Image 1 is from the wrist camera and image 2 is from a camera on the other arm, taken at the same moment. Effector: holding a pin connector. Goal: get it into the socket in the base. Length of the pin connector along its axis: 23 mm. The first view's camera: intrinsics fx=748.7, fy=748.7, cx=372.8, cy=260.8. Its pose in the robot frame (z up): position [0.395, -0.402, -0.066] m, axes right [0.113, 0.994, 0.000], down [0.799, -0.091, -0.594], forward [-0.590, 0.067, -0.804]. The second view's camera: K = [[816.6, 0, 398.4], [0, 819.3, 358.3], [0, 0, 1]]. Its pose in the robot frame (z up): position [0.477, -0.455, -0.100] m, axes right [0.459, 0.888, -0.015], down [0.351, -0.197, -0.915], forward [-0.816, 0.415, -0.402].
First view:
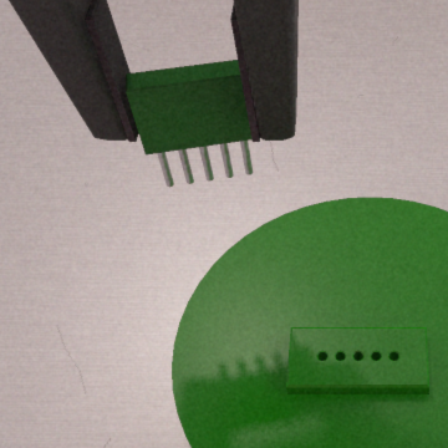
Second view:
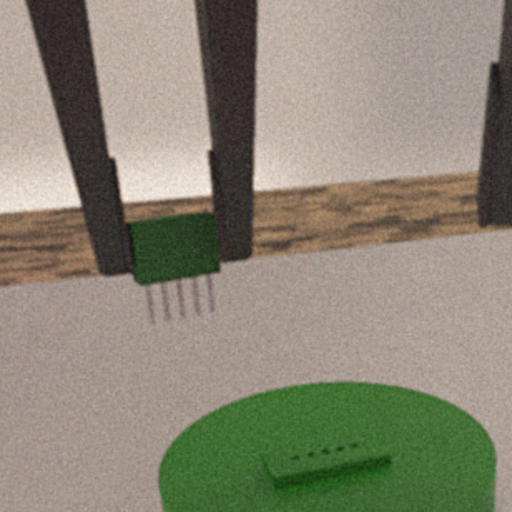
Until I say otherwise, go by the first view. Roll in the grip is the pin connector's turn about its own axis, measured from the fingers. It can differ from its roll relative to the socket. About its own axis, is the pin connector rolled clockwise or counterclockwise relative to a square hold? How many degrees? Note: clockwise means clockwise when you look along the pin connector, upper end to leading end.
counterclockwise, 13°
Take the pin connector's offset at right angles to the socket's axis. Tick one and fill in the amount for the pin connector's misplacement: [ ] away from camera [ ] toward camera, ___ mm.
Away from camera, 23.8 mm
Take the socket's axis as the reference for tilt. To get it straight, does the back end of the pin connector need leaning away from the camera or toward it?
Toward the camera
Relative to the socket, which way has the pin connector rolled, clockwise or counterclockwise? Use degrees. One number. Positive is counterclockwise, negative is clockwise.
+13
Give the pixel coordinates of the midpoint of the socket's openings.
(358, 355)
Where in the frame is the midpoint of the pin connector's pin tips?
(210, 178)
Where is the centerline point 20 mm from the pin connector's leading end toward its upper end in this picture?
(189, 87)
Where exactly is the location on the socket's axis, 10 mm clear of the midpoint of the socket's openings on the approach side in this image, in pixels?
(357, 329)
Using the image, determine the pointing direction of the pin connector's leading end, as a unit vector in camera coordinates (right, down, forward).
[-0.01, 0.63, 0.78]
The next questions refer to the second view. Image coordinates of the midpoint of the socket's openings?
(325, 451)
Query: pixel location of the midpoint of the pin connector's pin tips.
(183, 317)
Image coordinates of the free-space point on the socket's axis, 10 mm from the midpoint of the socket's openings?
(323, 412)
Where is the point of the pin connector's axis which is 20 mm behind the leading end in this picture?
(172, 229)
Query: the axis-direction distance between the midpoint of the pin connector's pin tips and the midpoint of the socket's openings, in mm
30.1 mm
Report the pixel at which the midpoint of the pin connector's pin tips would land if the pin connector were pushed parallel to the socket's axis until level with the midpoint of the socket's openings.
(198, 434)
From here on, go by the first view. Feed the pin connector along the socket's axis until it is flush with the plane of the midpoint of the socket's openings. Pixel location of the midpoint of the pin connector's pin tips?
(235, 275)
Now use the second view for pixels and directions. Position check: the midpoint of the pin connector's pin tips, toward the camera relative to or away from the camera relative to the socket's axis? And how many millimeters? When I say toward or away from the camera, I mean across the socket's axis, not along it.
away, 14.6 mm
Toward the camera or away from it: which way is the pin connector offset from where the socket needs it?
Away
